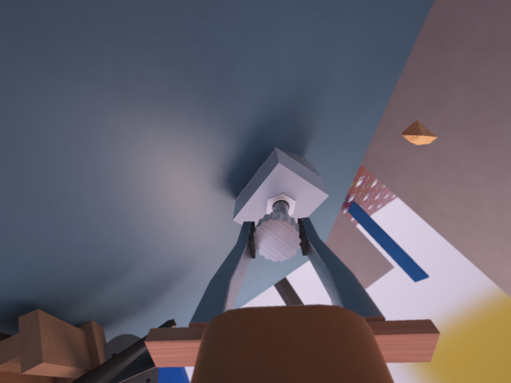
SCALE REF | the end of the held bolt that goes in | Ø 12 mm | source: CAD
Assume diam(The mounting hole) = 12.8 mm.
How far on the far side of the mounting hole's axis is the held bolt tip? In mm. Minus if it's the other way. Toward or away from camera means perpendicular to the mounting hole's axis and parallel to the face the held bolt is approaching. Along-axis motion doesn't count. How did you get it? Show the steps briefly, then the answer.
Tip at (281, 208), mounting hole at (280, 207)
Gap along the axis ≈ 3.7 mm
Pushed straight in, it lands at (280, 206)
Its miss has a component of 0.8 px to the near side
Scale that way ≈ 1.0 px/mm
Offset = 0.8 / 1.0 = 0.8 mm
Answer: -0.8
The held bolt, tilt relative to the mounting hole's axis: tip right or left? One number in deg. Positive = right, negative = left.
6
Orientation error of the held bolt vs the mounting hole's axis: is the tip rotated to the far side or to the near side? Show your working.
Tip at (281, 208)
50 mm back along its center line: (276, 239)
If it were straight, that would be at (288, 254)
The difference has a component of 15.0 px to the near side
At about 1.2 px/mm, that's 15.0 / 1.2 = 12.5 mm
Its tail end leans asin(12.5 / 50) = 14° that way, so its tip points to the far side
Answer: Far side
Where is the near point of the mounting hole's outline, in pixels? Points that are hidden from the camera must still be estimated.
(279, 200)
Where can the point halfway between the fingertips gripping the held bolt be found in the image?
(276, 227)
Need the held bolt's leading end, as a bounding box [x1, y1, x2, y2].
[273, 202, 288, 215]
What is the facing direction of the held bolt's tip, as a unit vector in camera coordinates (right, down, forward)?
[0.16, -0.31, 0.94]
